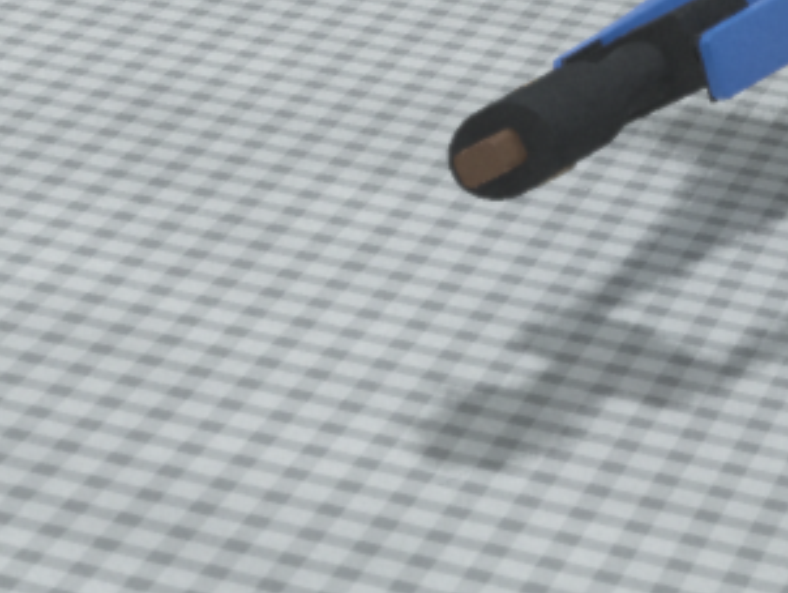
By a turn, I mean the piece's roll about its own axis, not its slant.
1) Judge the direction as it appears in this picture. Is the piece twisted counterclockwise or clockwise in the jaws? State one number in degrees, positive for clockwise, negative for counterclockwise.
-14
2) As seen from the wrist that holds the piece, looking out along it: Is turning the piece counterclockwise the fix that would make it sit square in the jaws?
yes
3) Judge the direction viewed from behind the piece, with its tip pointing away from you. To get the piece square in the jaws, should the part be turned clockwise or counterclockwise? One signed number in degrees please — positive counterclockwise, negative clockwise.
+14
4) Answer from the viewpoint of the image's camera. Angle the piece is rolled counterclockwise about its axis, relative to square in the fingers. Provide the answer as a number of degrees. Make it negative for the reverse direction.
+14
